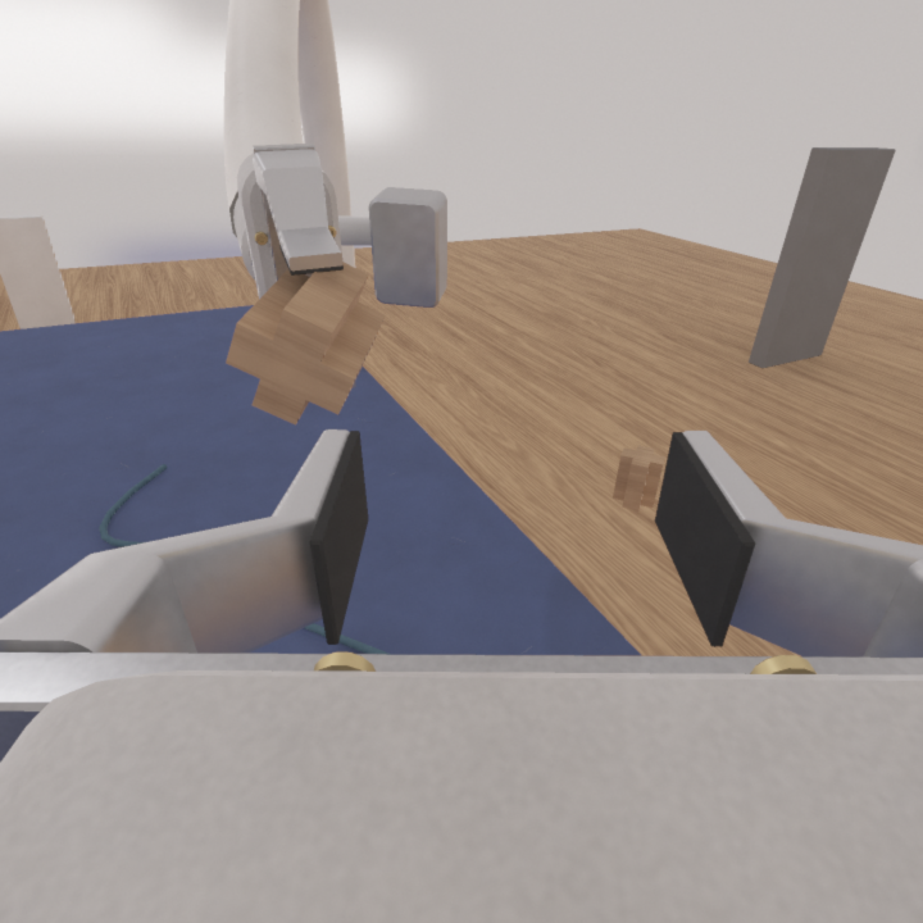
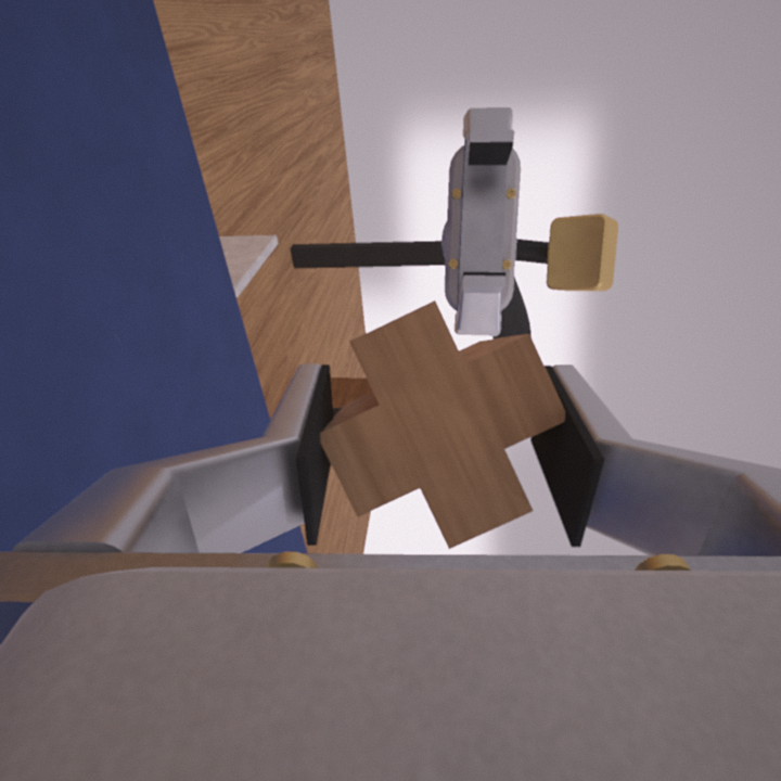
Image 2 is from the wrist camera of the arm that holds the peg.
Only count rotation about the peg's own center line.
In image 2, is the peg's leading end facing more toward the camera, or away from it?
Away

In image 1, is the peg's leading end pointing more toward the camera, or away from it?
Toward

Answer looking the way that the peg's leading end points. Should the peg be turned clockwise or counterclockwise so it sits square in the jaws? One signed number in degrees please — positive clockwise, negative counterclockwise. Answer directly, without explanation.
26

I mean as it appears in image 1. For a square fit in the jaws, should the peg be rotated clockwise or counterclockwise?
Counterclockwise
